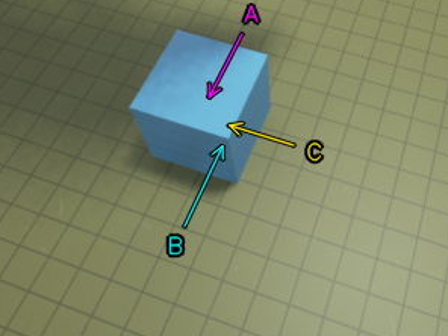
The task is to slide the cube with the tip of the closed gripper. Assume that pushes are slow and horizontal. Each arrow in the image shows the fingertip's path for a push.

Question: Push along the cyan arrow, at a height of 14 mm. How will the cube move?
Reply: It slides, and turns counterclockwise by about 20° (seen from above).

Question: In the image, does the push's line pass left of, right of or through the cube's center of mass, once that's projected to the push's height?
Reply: Right of it

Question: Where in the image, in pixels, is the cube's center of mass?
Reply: [207, 107]

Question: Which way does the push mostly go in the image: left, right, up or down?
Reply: up

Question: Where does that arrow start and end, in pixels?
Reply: From [184, 226] to [222, 146]
